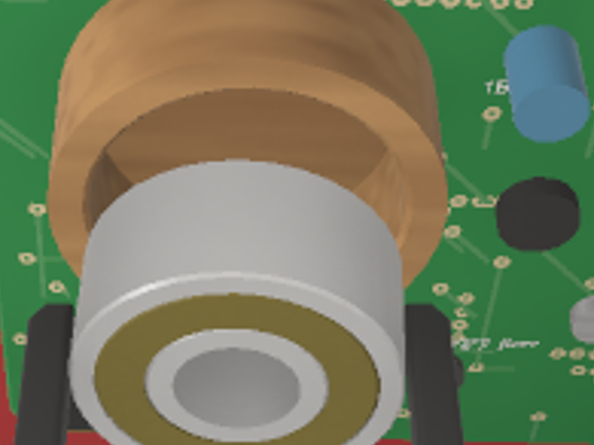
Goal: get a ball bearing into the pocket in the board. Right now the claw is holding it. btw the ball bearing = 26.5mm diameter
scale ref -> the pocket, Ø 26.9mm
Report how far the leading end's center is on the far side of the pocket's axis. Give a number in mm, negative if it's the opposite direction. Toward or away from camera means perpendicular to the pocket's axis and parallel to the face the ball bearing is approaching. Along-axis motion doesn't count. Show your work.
Leading end at (242, 276), pocket at (247, 213)
Gap along the axis ≈ 5.3 mm
Pushed straight in, it lands at (242, 230)
Its miss has a component of 17.0 px away from the camera
Scale that way ≈ 8.25 px/mm
Offset = 17.0 / 8.25 = 2.1 mm
Answer: 2.1

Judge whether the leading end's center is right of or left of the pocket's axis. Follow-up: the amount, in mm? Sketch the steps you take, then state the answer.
Leading end at (242, 276), pocket at (247, 213)
Gap along the axis ≈ 5.3 mm
Pushed straight in, it lands at (242, 230)
Its miss has a component of 4.8 px left
Scale that way ≈ 11.75 px/mm
Offset = 4.8 / 11.75 = 0.4 mm
Answer: Left, 0.4 mm

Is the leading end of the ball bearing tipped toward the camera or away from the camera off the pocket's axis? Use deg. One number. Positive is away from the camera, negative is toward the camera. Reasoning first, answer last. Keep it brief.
If it were straight, the ball bearing would be seen about 48° from end-on
It's seen about 47° from end-on
Its rear end leans 48 - 47 = 1° toward the camera, so its leading end points away from the camera
Answer: 1
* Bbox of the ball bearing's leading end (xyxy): [84, 160, 402, 376]
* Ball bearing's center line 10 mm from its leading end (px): (237, 369)
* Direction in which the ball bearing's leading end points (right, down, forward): [0.04, -0.76, 0.65]
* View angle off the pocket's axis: 45 deg
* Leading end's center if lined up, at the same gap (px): (247, 259)
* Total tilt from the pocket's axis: 2 deg
